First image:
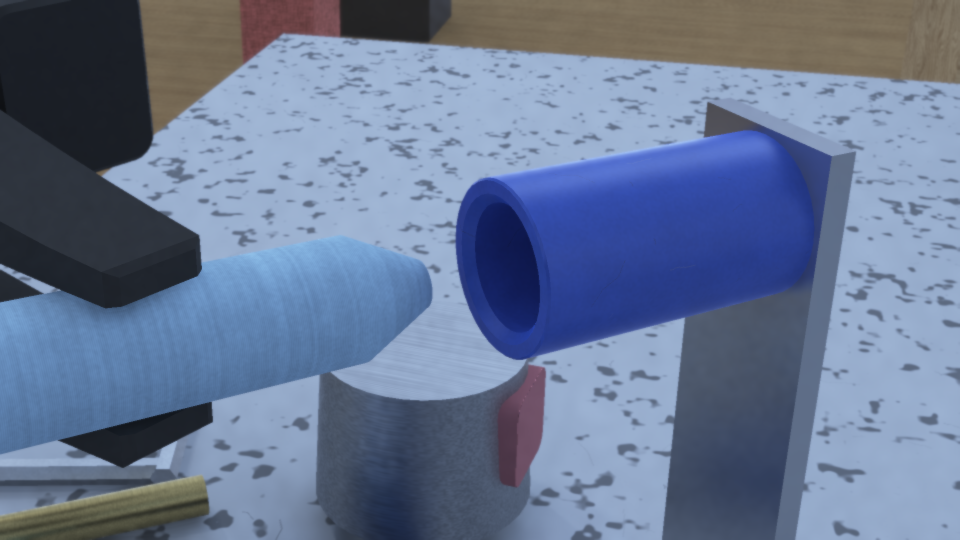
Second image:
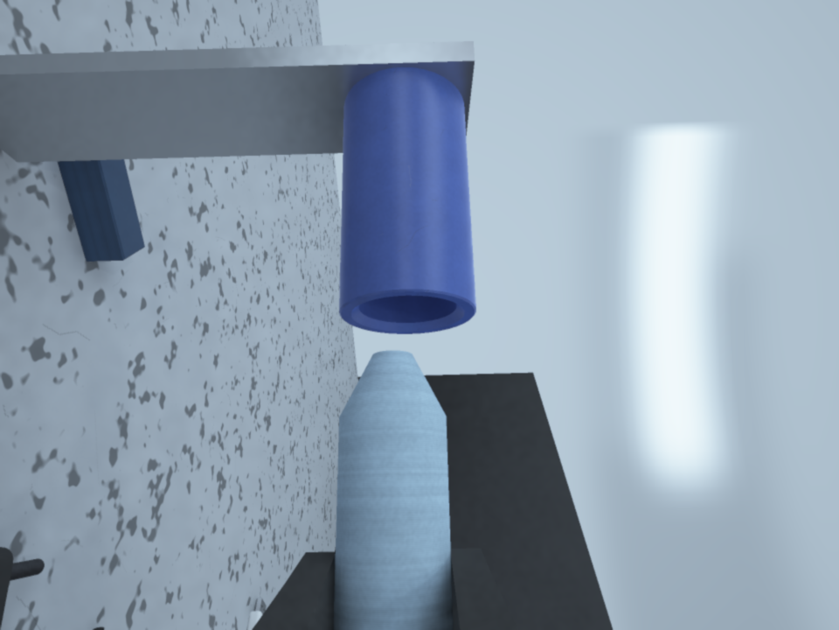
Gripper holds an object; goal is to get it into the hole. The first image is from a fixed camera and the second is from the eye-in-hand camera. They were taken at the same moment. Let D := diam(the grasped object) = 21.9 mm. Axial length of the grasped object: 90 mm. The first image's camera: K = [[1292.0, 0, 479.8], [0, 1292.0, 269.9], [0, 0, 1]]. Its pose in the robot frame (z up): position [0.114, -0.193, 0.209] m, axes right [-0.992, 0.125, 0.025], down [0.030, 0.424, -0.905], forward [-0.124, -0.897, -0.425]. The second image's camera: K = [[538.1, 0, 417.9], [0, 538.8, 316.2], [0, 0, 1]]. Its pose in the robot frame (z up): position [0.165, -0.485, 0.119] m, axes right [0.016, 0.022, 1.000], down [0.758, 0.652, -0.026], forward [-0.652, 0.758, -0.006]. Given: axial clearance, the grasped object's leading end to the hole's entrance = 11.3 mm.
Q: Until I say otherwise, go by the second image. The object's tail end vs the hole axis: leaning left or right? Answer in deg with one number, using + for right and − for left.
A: 0
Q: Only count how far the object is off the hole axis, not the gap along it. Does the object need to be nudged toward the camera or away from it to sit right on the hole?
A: Away from it
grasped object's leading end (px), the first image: x=421, y=283
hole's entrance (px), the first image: x=499, y=269
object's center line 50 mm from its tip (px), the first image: x=132, y=348
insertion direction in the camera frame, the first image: [0.87, -0.19, 0.46]
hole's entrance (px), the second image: x=408, y=315
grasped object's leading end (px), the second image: x=392, y=355
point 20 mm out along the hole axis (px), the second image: x=409, y=401
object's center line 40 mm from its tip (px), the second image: x=393, y=560
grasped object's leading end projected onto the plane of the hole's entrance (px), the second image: x=392, y=305
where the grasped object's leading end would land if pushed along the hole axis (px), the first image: x=477, y=271
